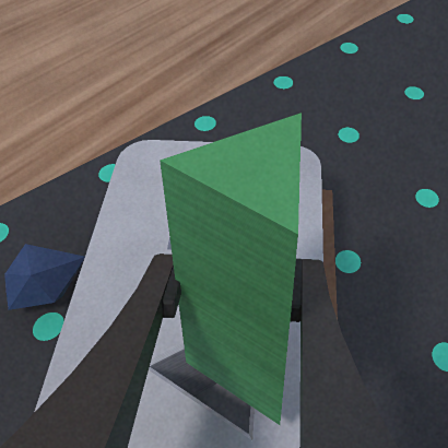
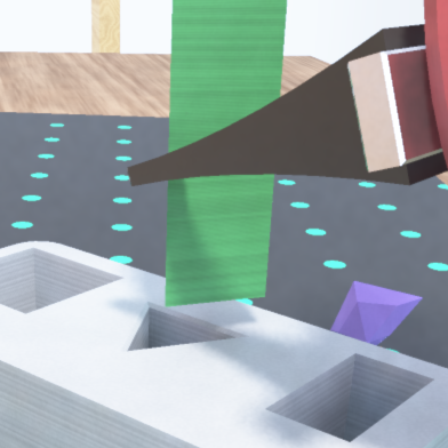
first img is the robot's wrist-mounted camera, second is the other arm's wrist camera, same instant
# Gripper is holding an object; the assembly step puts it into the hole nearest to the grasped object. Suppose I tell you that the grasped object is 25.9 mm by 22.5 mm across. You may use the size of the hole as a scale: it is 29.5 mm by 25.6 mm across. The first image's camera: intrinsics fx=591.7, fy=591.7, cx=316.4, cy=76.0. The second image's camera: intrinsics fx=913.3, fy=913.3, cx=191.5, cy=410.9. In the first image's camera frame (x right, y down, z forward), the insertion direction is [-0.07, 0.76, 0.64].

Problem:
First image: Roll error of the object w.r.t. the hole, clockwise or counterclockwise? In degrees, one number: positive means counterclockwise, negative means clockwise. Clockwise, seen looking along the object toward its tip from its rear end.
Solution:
-0.6
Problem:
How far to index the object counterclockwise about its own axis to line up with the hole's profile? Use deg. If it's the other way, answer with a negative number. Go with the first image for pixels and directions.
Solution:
0.6
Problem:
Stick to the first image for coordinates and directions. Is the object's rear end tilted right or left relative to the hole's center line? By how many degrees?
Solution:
0.7 degrees right
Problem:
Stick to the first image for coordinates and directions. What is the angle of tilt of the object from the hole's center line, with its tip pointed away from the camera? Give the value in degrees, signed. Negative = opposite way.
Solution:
-0.9
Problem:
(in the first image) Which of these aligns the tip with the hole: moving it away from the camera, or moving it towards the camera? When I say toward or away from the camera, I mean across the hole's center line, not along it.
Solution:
Away
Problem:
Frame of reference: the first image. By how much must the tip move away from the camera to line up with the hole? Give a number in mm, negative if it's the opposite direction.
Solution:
4.3
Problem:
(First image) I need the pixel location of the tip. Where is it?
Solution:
(250, 364)
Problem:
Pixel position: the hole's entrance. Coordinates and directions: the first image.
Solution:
(218, 365)
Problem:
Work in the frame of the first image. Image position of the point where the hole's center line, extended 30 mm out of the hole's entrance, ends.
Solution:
(213, 303)
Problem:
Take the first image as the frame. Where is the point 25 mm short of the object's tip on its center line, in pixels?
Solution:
(251, 308)
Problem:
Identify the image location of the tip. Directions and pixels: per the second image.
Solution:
(204, 291)
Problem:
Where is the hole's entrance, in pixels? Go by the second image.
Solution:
(172, 328)
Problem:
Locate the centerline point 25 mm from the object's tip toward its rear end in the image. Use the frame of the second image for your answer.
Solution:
(208, 189)
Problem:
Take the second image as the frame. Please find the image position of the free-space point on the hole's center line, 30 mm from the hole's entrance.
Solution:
(176, 208)
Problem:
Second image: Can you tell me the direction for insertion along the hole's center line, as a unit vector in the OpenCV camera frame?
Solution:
[-0.04, 0.88, 0.47]
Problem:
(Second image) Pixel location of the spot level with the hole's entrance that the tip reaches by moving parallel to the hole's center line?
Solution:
(202, 323)
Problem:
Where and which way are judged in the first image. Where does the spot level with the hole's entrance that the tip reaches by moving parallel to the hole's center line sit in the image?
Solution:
(250, 379)
